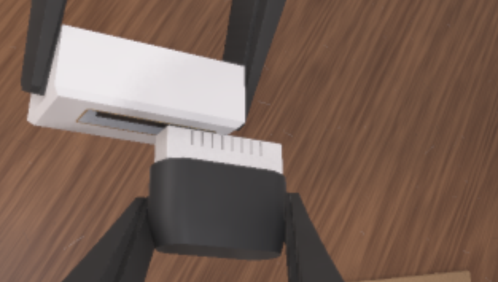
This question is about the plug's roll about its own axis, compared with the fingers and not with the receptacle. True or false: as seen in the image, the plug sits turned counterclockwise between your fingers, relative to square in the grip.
False
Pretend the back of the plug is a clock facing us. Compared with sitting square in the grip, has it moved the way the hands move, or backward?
It has moved the way the hands move, 31°.
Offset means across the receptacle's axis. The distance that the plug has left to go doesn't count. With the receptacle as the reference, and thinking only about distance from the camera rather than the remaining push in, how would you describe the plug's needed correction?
Closer to the camera
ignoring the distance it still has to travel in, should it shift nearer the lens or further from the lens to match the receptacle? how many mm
nearer the lens, 7.7 mm
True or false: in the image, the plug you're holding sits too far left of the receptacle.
False
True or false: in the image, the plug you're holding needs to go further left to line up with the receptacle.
True
